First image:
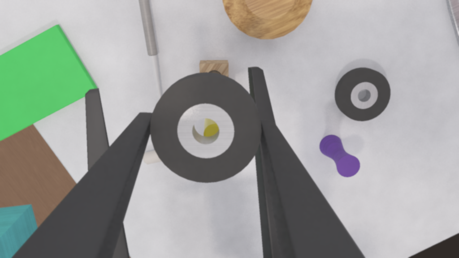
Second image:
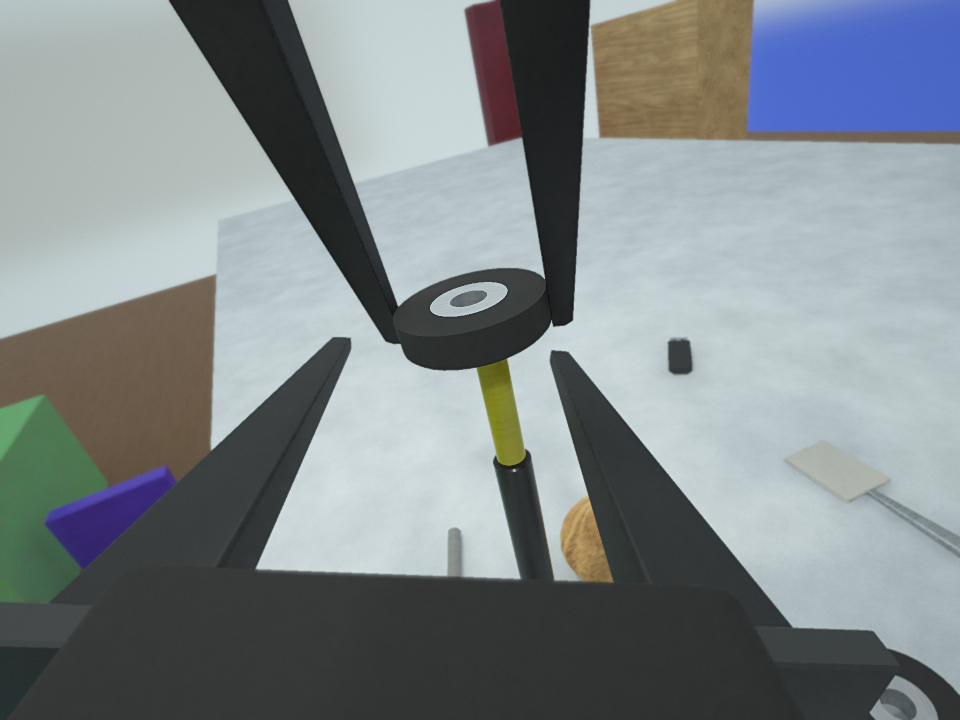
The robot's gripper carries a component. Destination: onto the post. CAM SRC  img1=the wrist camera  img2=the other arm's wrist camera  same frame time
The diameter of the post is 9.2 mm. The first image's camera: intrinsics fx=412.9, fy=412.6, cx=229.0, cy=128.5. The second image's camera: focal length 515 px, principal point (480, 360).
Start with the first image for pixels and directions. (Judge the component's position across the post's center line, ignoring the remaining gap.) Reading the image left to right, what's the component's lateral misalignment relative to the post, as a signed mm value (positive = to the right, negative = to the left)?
-3 mm
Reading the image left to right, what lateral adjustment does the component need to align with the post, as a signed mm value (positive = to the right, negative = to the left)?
+3 mm
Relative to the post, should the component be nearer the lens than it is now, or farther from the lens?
Farther
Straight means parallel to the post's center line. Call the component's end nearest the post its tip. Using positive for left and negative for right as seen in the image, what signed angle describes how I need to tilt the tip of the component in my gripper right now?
2°
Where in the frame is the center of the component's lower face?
(207, 124)
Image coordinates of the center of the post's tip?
(214, 135)
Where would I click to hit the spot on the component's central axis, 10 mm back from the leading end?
(205, 131)
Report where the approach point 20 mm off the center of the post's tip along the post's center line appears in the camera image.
(214, 150)
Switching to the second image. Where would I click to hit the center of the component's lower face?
(477, 331)
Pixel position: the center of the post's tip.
(486, 340)
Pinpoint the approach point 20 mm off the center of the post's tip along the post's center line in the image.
(472, 272)
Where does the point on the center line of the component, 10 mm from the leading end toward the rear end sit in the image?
(468, 299)
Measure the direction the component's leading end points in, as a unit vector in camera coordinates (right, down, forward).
[0.23, 0.85, 0.47]
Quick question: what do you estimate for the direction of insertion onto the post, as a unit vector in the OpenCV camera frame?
[0.19, 0.86, 0.48]
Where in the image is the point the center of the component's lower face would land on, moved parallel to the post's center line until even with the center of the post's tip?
(477, 334)
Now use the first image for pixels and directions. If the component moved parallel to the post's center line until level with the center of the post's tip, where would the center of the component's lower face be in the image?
(207, 123)
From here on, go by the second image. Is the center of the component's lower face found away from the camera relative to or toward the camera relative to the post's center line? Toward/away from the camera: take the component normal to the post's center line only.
away
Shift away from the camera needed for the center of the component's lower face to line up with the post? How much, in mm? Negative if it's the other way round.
-5
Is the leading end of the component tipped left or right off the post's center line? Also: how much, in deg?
right, 2°
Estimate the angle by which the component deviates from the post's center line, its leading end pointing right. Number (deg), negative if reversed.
2
